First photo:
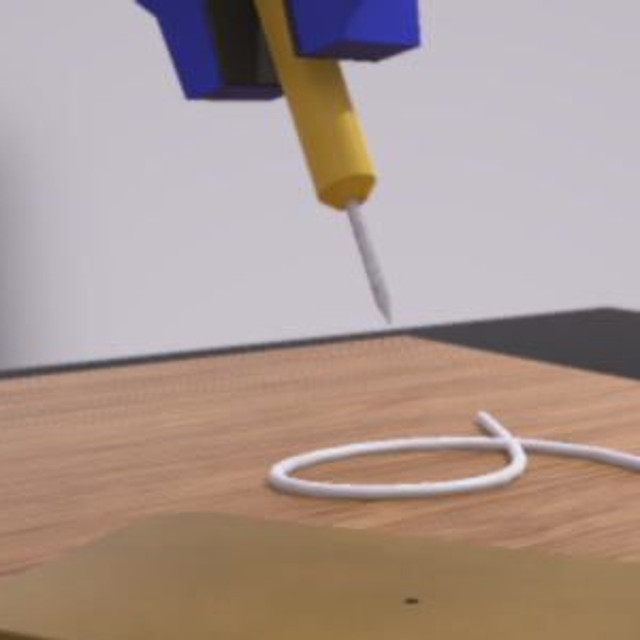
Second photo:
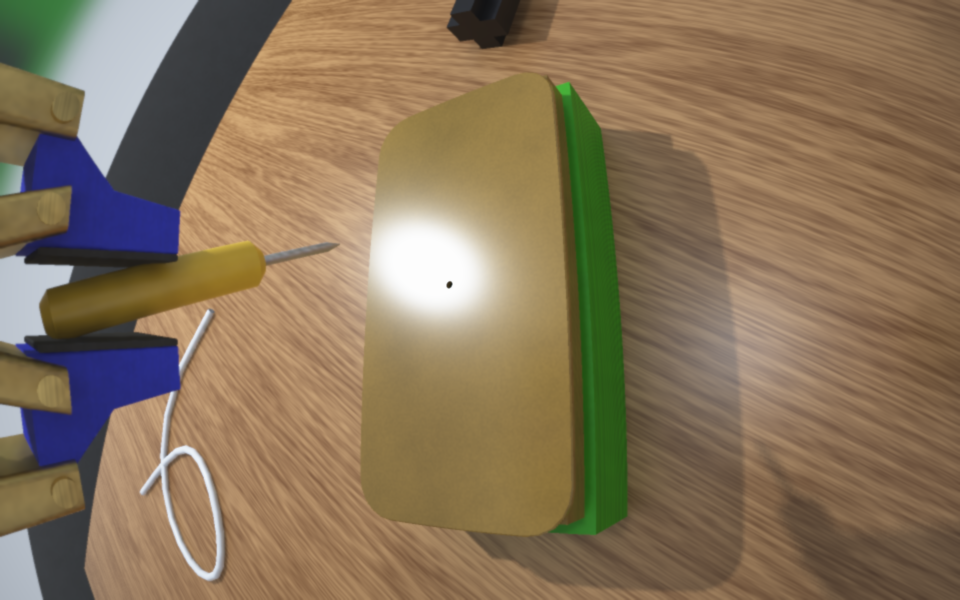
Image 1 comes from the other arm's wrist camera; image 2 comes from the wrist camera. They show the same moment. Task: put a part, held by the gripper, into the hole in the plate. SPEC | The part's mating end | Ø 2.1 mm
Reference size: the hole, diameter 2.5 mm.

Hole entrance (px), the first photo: (411,601)
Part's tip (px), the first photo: (390,323)
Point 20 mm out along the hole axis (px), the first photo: (411,479)
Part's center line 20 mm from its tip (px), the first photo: (349,195)
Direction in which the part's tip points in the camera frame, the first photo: [0.30, 0.95, -0.05]
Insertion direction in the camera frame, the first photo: [0.01, 0.93, 0.37]
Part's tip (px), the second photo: (339,244)
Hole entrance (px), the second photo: (449,284)
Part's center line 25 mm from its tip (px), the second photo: (233,268)
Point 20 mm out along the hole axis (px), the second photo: (404,264)
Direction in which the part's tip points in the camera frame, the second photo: [0.66, -0.24, 0.71]
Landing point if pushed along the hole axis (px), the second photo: (453,293)
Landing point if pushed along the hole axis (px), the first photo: (391,602)

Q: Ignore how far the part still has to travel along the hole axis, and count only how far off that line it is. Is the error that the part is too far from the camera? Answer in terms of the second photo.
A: No

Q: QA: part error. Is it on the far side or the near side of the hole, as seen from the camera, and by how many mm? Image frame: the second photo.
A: Near side, 2.6 mm

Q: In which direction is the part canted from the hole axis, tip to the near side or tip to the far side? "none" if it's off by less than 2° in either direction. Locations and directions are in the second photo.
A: none

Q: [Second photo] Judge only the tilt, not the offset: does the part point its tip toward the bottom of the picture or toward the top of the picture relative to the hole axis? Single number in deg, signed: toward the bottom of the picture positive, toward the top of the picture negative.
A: -29

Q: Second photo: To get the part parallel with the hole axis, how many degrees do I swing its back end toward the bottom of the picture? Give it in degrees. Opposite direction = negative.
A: -29
